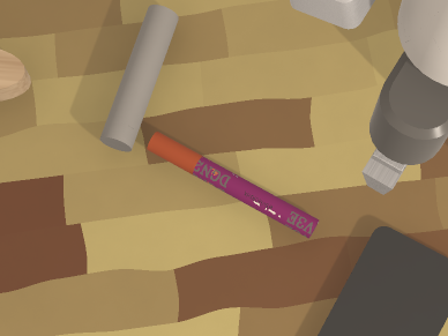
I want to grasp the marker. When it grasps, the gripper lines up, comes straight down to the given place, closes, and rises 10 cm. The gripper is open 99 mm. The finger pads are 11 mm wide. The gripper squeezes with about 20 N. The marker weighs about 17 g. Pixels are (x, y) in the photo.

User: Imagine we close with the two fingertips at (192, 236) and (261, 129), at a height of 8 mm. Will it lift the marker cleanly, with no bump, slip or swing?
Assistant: Yes
